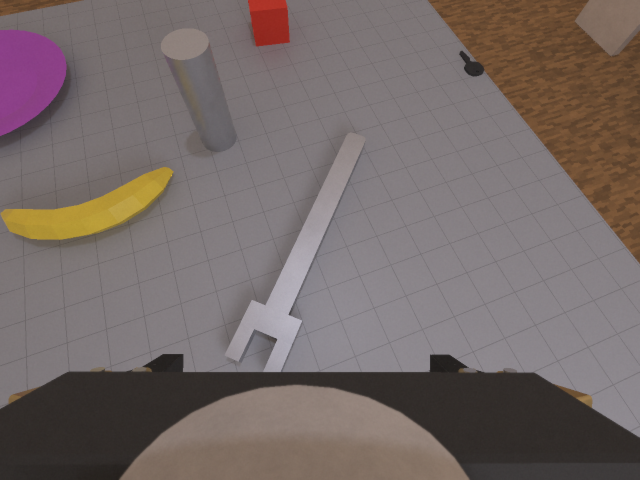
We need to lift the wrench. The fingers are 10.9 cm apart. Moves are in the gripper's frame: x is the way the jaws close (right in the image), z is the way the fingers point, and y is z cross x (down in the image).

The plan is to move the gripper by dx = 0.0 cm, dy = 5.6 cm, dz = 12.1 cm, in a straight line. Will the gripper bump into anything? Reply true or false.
false

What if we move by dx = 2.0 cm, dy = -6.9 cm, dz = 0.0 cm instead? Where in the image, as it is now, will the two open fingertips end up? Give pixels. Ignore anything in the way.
[230, 207] and [476, 209]

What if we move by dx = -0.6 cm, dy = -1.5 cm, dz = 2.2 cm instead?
[188, 318] and [403, 319]
